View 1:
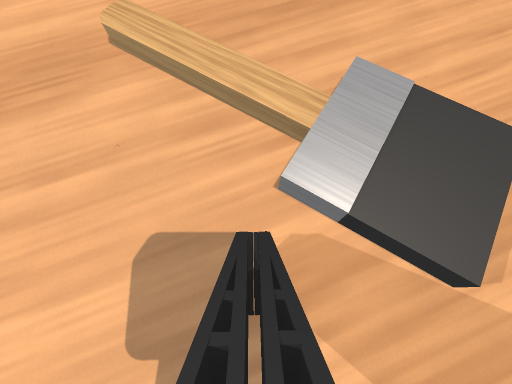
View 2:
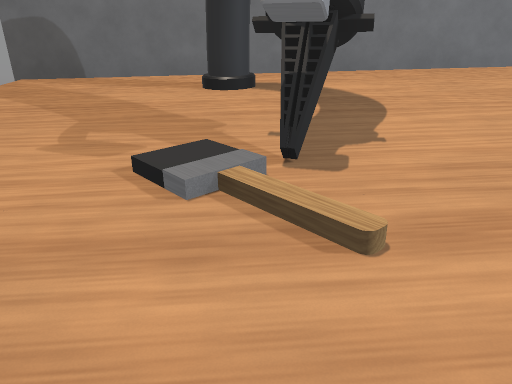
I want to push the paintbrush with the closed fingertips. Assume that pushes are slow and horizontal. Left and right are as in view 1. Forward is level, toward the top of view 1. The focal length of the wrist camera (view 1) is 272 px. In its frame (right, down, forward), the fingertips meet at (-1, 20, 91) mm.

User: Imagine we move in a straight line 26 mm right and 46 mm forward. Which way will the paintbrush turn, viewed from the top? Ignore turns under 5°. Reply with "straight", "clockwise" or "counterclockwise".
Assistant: straight

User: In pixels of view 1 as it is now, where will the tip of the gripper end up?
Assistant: (319, 134)

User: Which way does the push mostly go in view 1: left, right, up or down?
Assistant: up
